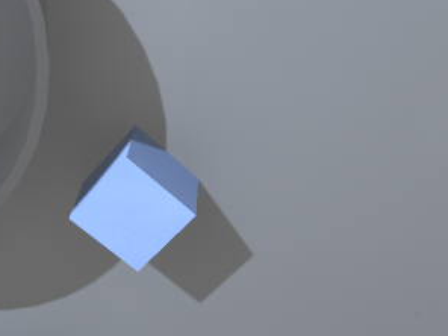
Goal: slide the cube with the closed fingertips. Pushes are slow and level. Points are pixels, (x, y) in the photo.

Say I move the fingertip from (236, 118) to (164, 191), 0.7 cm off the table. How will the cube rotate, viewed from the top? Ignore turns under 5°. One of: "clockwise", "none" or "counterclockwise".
clockwise
